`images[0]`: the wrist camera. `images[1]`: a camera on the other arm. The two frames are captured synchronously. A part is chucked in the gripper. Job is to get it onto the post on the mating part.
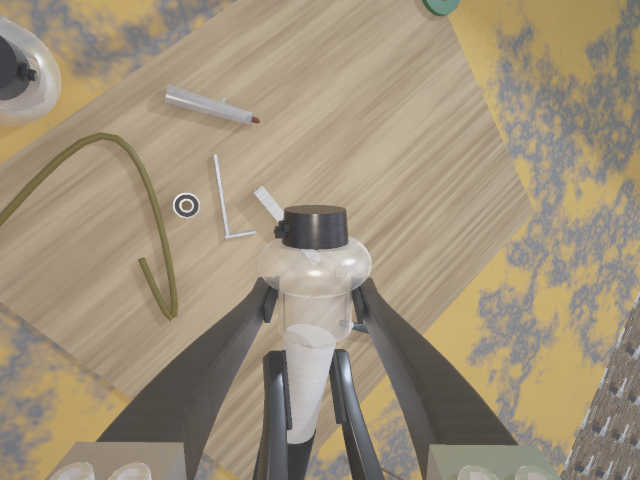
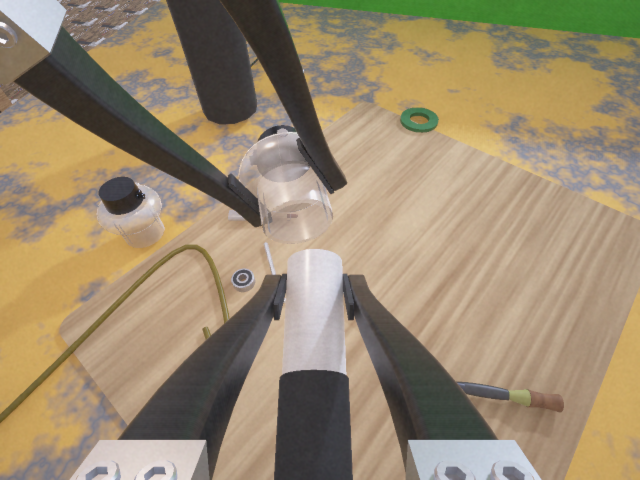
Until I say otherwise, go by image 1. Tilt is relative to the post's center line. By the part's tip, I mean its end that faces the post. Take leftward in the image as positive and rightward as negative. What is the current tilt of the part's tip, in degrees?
-12°

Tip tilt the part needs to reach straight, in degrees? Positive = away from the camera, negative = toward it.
-4°

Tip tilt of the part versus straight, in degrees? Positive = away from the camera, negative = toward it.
+4°

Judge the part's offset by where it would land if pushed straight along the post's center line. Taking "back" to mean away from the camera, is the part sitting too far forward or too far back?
too far forward

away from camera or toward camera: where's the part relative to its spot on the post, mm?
toward camera, 16.3 mm
